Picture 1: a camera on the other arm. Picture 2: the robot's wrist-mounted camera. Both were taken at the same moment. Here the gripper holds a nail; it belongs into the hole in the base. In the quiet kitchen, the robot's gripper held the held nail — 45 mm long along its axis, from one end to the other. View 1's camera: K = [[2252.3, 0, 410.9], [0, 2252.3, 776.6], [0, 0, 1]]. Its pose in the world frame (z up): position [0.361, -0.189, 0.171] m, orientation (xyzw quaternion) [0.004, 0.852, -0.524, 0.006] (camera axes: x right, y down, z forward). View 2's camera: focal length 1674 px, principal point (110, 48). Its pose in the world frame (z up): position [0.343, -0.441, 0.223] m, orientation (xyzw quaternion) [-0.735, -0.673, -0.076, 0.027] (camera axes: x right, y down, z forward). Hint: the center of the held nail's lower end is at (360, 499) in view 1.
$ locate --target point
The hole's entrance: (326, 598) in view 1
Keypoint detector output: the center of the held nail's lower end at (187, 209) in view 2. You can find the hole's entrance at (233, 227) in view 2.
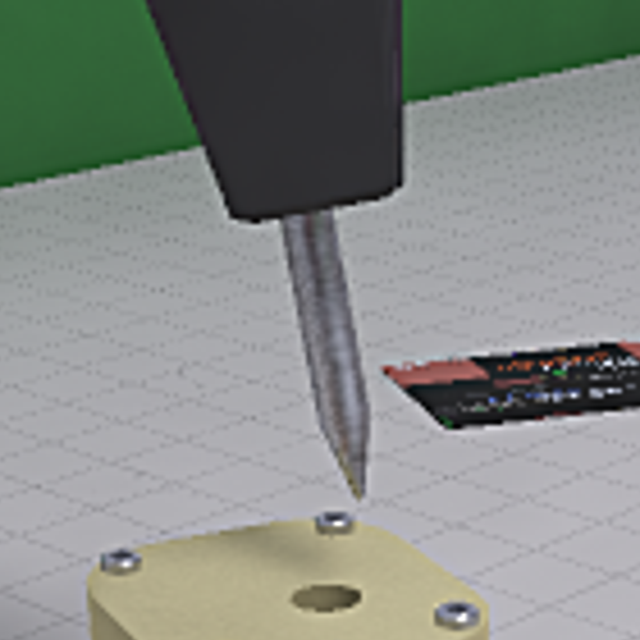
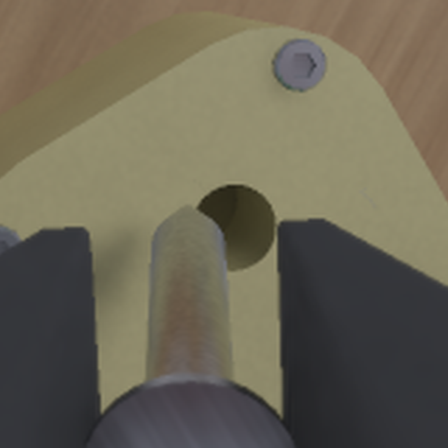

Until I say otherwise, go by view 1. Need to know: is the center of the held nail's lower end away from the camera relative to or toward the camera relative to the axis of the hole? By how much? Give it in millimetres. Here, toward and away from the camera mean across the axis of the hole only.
away, 5.4 mm
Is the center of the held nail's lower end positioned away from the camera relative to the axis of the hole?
yes
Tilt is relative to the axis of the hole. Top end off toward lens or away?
away
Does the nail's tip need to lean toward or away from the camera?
It needs to lean away from the camera.
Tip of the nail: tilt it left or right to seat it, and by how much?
Left by 9.2°
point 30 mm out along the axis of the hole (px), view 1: (317, 319)
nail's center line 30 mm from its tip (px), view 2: (189, 368)
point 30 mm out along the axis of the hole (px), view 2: (329, 300)
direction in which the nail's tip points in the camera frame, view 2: [0.04, -0.25, 0.97]
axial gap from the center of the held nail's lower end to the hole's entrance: 9.0 mm
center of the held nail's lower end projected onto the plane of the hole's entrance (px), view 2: (167, 192)
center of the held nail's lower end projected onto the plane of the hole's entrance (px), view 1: (362, 578)
